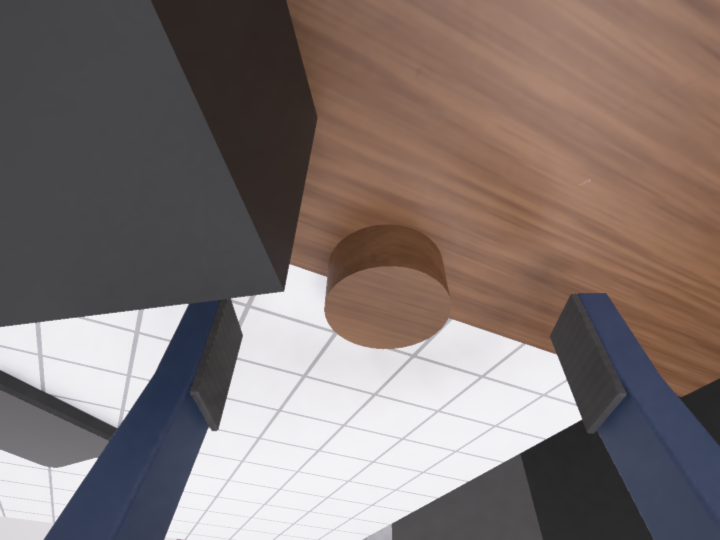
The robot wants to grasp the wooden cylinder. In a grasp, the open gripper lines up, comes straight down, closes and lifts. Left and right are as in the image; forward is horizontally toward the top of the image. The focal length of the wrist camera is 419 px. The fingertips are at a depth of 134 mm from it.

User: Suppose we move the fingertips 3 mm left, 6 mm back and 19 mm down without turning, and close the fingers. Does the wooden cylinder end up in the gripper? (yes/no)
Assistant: yes

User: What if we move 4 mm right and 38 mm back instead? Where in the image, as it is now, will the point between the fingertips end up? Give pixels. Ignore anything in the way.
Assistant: (402, 378)

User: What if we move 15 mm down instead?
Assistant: (394, 280)

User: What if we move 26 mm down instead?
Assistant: (393, 259)

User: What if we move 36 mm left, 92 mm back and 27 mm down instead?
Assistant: (313, 388)

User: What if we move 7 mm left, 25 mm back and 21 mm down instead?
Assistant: (373, 314)
